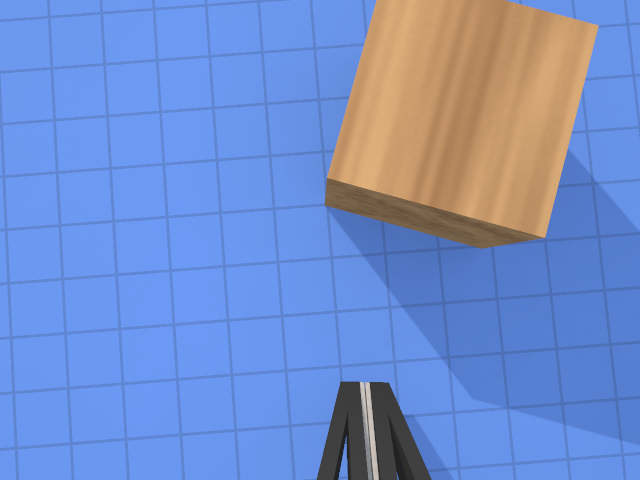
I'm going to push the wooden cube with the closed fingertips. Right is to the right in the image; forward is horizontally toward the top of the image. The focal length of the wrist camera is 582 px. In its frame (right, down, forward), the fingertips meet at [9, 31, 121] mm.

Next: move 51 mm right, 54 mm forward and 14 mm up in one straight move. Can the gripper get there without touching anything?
No

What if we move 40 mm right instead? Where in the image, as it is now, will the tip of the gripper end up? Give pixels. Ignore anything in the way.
[557, 390]

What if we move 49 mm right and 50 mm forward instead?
[592, 151]
